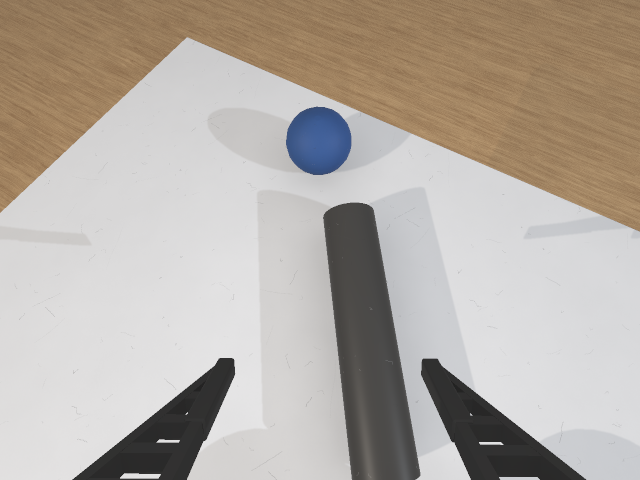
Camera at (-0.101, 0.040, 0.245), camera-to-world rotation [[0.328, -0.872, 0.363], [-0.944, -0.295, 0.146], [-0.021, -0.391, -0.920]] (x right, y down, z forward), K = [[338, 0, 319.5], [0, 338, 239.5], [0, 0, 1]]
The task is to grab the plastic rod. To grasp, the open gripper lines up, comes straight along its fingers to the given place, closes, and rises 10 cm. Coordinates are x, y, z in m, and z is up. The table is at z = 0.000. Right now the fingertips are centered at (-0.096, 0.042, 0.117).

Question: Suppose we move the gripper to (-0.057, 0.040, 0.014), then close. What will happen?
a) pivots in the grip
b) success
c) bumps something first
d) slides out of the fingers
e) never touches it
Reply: b

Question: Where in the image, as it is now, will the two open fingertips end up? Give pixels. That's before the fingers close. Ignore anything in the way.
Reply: (299, 316) and (397, 316)

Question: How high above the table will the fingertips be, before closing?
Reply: 0.014 m

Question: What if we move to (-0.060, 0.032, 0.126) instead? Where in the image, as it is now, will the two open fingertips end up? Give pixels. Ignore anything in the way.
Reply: (293, 276) and (475, 275)

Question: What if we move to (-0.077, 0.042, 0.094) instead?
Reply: (266, 325) and (417, 324)

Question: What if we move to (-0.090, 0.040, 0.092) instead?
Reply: (258, 356) and (413, 356)

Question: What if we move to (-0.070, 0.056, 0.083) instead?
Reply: (248, 306) and (385, 305)

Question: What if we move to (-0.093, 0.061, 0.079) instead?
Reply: (221, 349) and (361, 349)

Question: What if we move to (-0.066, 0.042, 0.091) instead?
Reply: (276, 303) and (421, 303)

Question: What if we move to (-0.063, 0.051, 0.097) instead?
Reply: (258, 288) and (405, 287)

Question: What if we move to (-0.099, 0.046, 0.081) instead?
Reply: (243, 372) and (389, 373)
